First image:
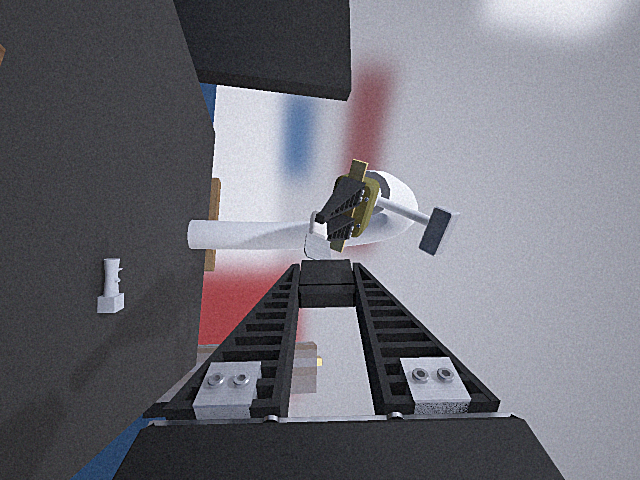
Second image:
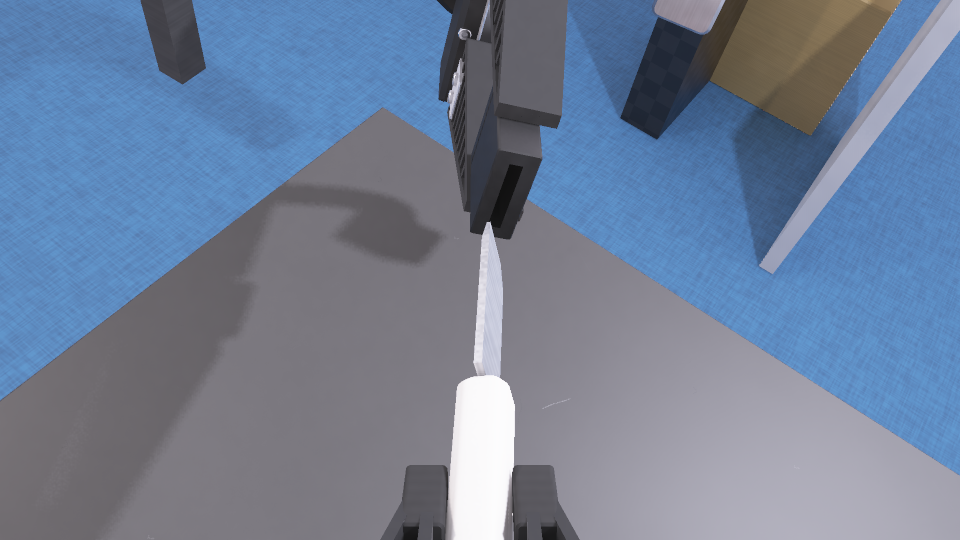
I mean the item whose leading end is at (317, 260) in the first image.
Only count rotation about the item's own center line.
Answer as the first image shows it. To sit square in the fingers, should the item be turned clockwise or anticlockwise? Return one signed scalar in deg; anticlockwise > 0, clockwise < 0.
+11

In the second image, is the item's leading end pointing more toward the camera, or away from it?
Away

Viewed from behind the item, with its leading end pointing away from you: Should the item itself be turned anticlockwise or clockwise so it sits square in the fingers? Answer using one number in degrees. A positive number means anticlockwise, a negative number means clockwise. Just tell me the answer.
-11
